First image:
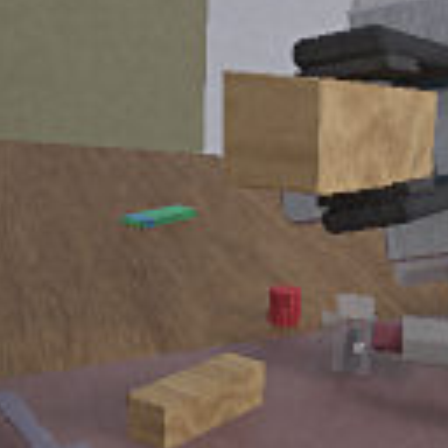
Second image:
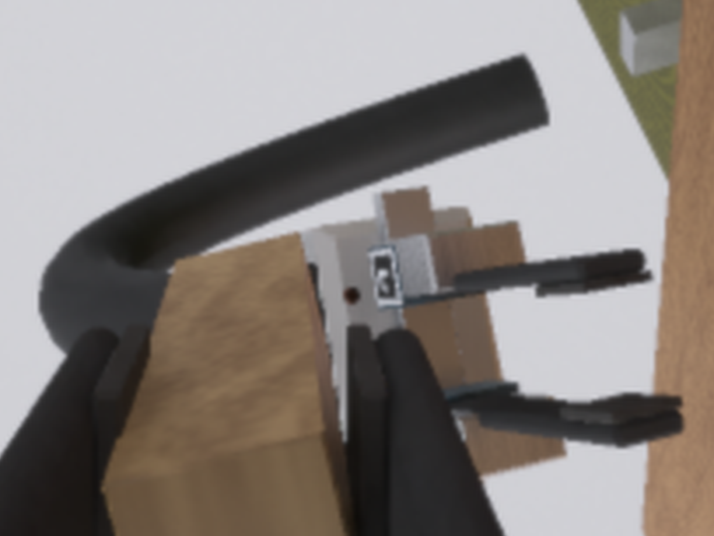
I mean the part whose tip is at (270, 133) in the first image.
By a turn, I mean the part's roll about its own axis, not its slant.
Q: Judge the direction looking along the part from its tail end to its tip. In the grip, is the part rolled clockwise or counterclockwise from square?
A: counterclockwise

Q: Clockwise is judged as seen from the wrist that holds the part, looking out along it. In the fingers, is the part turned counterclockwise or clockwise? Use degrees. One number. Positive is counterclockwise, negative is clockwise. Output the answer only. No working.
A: 14

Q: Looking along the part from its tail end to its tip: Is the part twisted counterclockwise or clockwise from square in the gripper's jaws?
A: counterclockwise
